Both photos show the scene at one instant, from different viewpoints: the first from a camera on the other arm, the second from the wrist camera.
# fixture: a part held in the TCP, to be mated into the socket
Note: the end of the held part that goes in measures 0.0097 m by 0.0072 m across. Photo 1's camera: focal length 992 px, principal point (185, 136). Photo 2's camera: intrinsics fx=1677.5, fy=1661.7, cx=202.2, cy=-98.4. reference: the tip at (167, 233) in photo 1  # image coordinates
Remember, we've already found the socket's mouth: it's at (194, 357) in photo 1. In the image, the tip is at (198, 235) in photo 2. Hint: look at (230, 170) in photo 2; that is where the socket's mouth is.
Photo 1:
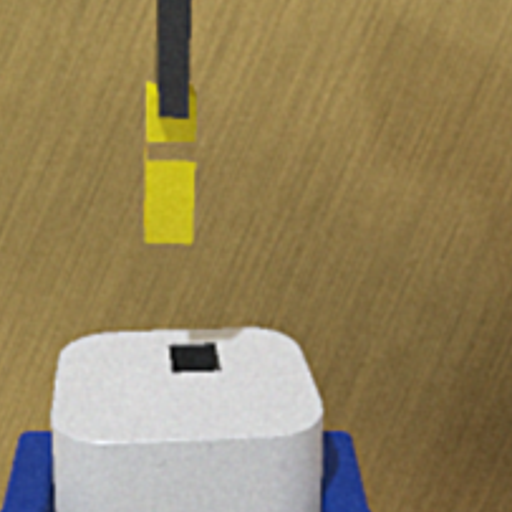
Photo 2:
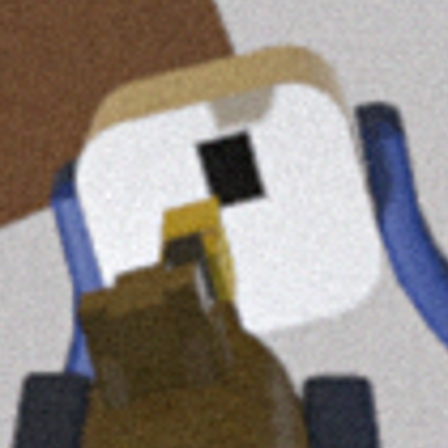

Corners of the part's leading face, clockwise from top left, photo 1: (145, 224), (187, 224), (191, 244), (146, 243)
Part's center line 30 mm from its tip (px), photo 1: (172, 44)
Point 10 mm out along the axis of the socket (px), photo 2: (229, 191)
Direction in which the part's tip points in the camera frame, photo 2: [0.00, -0.12, 0.99]
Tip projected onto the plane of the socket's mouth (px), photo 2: (205, 185)
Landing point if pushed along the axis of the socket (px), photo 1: (169, 361)
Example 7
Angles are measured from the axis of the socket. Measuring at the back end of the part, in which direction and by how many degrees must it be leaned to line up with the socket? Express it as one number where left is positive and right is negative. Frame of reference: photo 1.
+2°
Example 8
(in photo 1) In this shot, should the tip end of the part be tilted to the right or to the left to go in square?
It should be tilted to the right.
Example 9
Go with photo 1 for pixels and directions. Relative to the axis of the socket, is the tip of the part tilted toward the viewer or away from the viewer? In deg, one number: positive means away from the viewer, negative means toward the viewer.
0
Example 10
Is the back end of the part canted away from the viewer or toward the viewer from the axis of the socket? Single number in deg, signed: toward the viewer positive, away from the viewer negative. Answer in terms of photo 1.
0
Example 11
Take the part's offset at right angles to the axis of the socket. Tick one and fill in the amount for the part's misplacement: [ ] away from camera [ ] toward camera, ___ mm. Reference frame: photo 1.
Toward camera, 1.4 mm
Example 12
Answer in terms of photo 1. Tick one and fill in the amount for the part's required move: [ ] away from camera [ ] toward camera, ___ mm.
Away from camera, 1.4 mm
